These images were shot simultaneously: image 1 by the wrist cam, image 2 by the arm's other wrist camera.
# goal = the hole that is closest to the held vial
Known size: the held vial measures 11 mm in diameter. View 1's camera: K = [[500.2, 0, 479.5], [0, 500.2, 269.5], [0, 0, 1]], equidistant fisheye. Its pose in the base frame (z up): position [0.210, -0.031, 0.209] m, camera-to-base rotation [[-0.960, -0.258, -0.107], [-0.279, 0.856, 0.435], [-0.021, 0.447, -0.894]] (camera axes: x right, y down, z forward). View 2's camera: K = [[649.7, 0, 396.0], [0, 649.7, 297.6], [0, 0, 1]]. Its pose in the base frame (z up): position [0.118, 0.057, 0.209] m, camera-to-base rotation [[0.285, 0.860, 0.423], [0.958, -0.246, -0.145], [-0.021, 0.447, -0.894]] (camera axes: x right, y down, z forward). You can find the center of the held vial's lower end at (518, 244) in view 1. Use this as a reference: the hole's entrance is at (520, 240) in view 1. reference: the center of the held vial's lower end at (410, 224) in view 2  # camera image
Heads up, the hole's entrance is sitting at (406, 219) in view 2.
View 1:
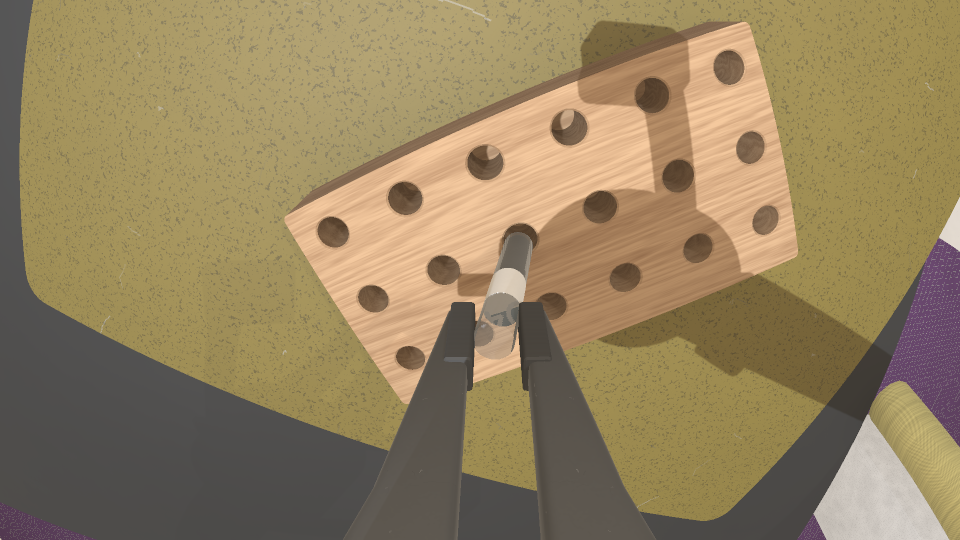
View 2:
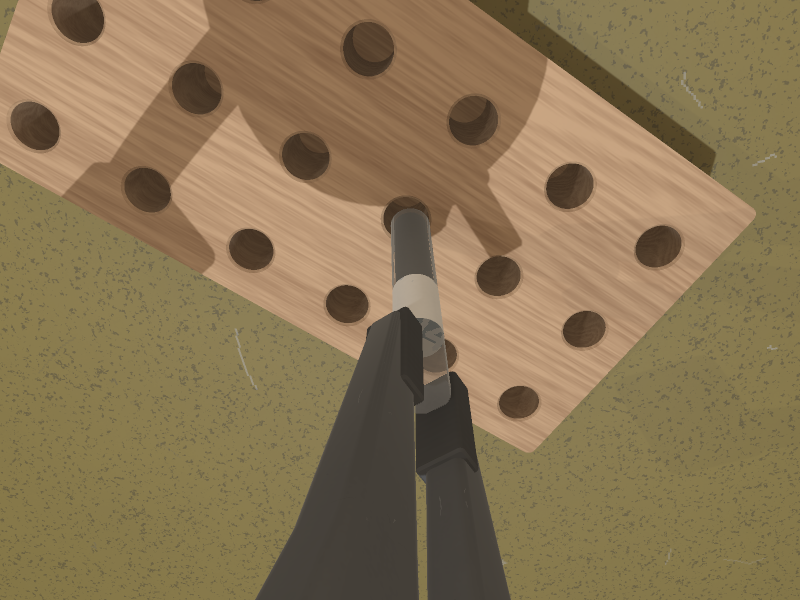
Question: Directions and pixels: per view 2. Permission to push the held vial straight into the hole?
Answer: Not yet. Swing the held vial's back end 2° left and 8° towards the camera, pivoting on its tip. Shift the held vial 1.2 mm left. Then push it straight in.
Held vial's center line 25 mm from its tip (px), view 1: (511, 271)
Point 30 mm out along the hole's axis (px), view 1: (525, 275)
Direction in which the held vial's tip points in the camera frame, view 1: [0.16, -0.40, 0.90]
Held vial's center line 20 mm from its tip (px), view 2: (412, 261)
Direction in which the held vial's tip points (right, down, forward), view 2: [-0.02, -0.57, 0.82]
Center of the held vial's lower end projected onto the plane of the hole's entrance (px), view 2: (410, 220)
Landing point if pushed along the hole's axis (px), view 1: (518, 241)

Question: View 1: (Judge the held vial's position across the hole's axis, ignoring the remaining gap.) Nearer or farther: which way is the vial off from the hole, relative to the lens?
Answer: Farther

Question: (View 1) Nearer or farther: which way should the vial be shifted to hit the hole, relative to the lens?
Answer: Nearer

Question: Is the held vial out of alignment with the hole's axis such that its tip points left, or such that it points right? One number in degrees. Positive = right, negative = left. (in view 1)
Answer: 8

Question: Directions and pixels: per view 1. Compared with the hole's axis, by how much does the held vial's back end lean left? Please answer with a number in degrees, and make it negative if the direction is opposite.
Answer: 8
